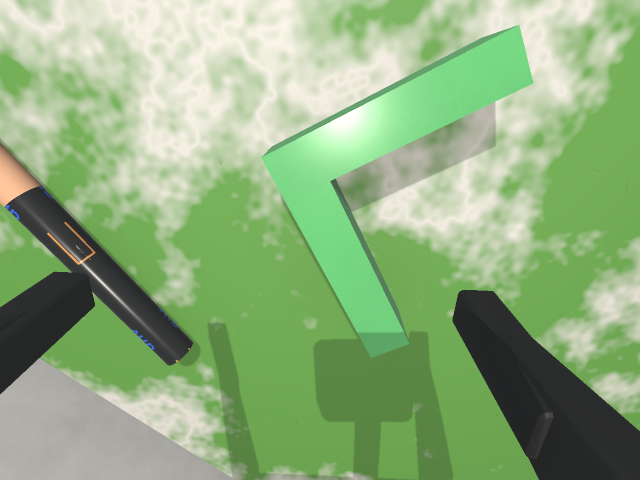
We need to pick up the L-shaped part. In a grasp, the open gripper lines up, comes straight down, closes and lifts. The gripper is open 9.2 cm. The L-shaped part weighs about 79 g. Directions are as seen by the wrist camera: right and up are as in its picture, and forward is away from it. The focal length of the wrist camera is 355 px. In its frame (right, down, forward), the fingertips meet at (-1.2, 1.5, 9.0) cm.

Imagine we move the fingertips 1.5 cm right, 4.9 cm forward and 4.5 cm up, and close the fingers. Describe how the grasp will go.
It's held firmly, and lifts cleanly.

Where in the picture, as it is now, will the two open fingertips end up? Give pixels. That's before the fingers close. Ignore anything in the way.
(212, 158) and (445, 169)

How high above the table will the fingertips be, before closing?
1.4 cm
